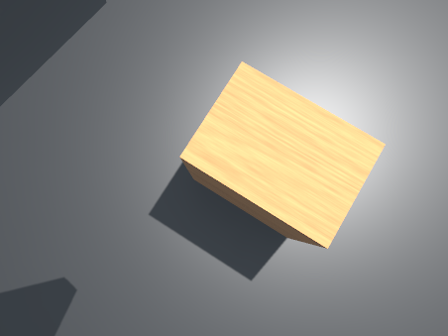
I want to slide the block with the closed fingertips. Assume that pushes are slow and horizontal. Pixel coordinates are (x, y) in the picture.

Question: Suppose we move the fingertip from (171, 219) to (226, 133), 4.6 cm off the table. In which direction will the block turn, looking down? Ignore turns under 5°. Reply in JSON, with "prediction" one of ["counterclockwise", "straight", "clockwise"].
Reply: {"prediction": "clockwise"}

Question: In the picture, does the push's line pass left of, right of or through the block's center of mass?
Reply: Left of it

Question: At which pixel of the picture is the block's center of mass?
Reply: (268, 165)

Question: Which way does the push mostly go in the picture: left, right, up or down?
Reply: up
